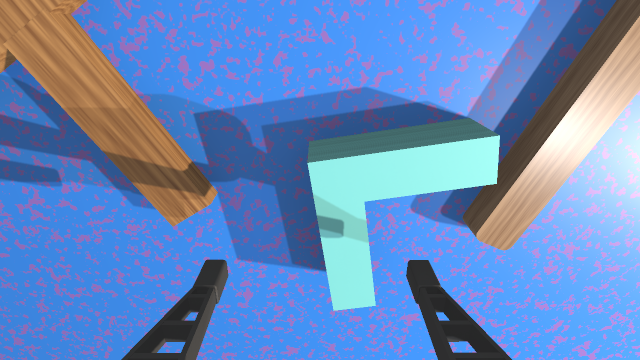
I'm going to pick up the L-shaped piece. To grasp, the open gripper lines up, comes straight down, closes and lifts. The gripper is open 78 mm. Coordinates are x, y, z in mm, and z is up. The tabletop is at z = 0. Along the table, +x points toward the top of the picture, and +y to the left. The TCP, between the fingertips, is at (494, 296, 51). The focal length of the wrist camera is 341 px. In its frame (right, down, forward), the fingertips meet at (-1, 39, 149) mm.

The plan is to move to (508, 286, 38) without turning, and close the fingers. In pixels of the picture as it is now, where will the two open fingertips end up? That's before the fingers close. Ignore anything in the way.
(255, 225) and (426, 225)

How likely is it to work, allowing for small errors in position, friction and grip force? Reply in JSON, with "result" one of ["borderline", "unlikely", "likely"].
{"result": "unlikely"}

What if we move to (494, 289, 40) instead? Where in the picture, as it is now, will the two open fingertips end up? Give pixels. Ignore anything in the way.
(249, 252) and (416, 253)

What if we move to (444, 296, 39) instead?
(243, 330) and (391, 330)
